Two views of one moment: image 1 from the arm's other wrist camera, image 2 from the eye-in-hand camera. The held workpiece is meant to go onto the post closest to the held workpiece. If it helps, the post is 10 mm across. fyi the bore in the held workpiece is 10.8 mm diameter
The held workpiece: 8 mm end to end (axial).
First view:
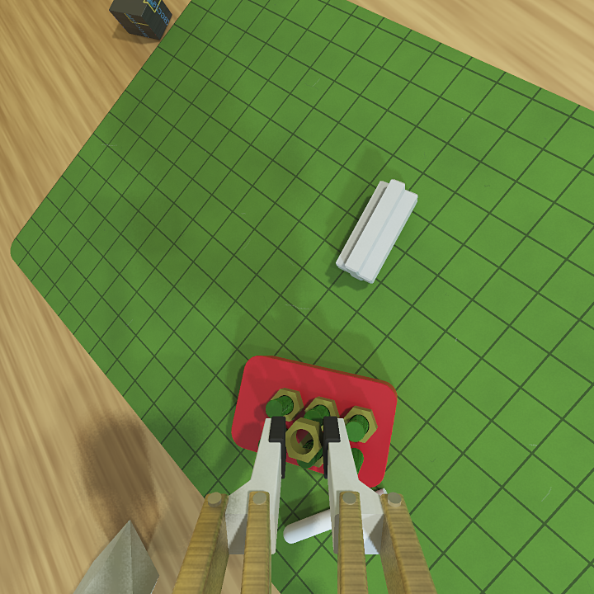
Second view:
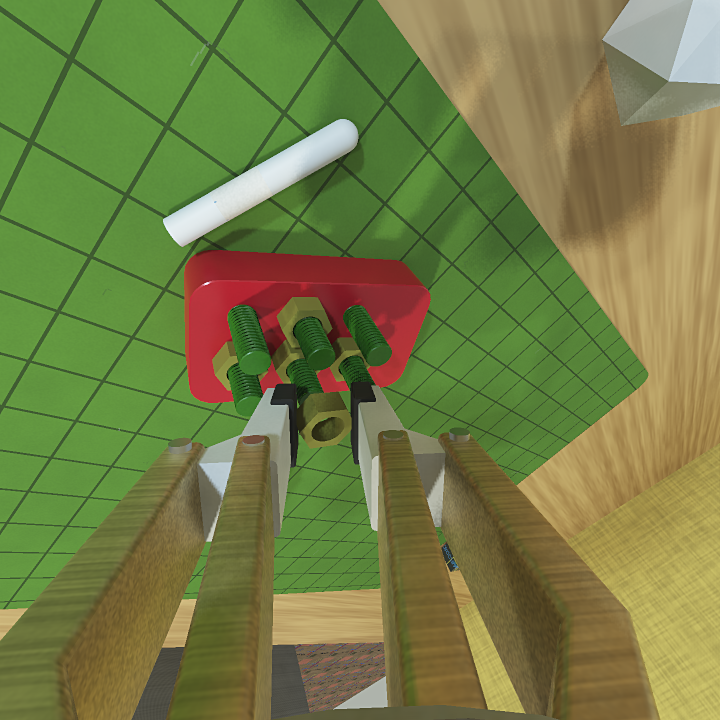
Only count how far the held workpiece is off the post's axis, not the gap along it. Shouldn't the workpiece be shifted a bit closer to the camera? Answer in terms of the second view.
No
